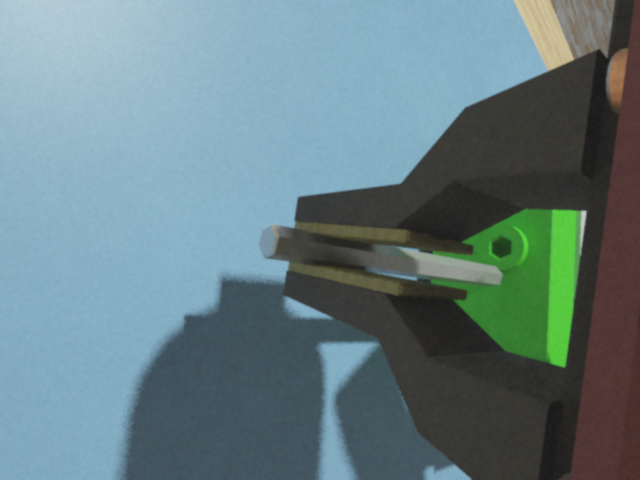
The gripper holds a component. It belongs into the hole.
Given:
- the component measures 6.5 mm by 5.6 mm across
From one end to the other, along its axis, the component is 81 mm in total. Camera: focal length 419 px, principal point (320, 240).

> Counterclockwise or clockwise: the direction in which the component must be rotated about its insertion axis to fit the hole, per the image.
counterclockwise

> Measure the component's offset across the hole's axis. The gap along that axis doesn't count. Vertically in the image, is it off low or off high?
Low

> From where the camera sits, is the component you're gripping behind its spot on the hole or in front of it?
In front

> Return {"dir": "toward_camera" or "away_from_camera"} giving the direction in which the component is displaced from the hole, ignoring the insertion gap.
{"dir": "toward_camera"}

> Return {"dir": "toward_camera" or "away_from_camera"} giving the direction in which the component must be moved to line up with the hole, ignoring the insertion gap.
{"dir": "away_from_camera"}
